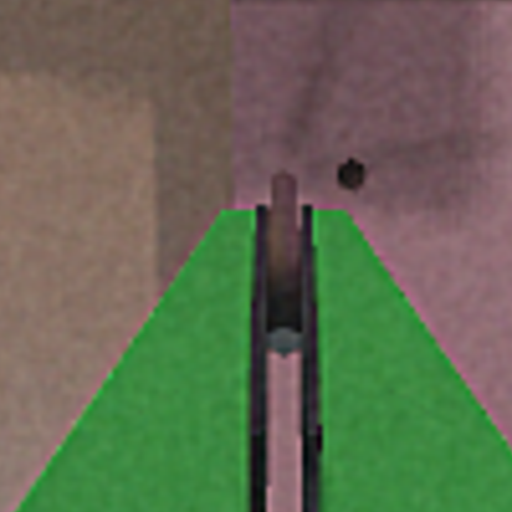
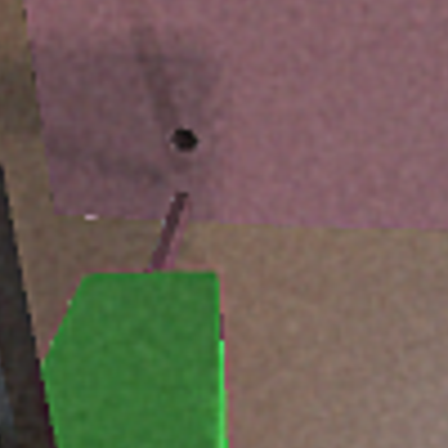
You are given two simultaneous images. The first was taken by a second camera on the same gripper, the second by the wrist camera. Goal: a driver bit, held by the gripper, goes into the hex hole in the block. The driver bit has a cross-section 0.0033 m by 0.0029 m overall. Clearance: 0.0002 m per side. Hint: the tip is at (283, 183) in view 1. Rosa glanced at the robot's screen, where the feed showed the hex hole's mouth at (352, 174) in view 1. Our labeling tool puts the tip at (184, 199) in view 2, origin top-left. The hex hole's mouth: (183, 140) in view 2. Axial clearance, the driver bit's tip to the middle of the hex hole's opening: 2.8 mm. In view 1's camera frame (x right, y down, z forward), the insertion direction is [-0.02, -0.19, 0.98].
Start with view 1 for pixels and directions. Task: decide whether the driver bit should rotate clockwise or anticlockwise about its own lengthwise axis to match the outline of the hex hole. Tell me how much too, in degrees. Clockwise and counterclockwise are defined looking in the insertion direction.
Can't tell exactly from this view: probably between 31° clockwise and 14° anticlockwise. A closer look or another angle would help.
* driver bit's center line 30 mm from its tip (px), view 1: (284, 293)
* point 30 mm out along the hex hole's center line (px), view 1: (369, 279)
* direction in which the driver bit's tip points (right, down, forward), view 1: [-0.02, -0.19, 0.98]
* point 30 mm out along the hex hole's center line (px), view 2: (133, 269)
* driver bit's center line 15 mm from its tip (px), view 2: (162, 262)
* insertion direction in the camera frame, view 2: [0.16, -0.42, 0.89]
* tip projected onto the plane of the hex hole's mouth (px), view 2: (187, 188)
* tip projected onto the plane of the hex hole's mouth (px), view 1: (283, 175)
